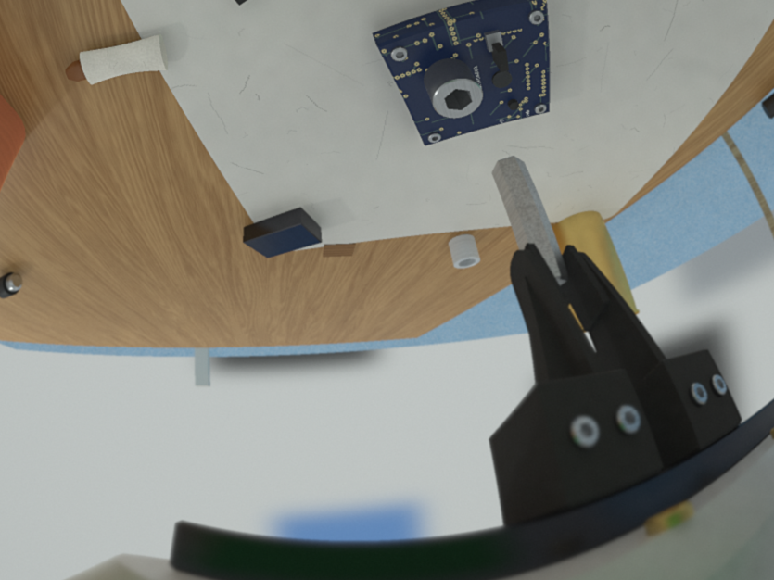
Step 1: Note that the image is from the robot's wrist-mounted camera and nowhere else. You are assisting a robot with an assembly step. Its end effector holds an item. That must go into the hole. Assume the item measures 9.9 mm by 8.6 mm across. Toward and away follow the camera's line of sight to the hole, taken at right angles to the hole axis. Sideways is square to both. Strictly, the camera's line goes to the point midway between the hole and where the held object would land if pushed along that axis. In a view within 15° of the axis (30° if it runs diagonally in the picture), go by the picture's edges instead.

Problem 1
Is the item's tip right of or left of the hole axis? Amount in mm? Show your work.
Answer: Leading end at [507, 165], hole at [458, 99]
Gap along the axis ≈ 31.0 mm
Pushed straight in, it lands at [473, 95]
Its miss has a component of 15.2 px right
Scale that way ≈ 2.93 px/mm
Offset = 15.2 / 2.93 = 5.2 mm
=> right, 5.2 mm
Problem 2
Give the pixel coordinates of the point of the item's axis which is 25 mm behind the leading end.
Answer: [538, 246]
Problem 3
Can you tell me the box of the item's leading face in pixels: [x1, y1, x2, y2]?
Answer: [493, 156, 520, 174]
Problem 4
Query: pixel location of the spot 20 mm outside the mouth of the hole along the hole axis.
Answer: [477, 142]
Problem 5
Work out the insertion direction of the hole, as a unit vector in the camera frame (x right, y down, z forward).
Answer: [-0.11, -0.93, 0.34]
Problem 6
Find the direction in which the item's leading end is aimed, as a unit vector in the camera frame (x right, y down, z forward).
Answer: [-0.11, -0.93, 0.35]
